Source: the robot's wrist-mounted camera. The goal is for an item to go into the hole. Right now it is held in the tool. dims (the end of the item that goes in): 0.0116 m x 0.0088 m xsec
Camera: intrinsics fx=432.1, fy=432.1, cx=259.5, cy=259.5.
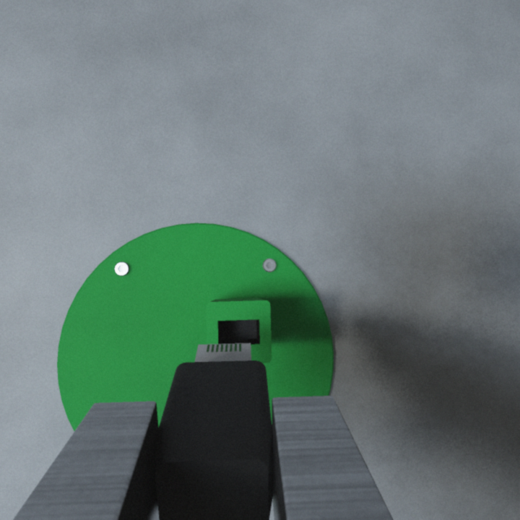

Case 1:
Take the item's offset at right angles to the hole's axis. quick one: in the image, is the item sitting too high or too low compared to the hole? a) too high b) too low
b

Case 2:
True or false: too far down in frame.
True

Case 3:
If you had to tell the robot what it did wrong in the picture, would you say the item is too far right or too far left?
I'd say it's too far left.

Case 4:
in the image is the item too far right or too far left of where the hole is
too far left

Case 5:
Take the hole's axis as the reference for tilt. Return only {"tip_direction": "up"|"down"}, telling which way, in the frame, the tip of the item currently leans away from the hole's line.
{"tip_direction": "up"}

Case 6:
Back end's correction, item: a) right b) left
a

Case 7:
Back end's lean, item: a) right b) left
b
